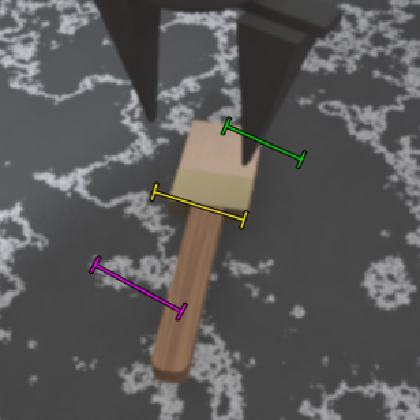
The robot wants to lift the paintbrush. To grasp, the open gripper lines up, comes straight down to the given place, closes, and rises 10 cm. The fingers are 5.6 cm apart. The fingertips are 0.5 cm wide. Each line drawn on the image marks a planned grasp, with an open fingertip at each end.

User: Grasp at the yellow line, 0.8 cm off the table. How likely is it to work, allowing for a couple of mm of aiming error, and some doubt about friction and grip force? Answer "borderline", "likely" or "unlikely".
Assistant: likely
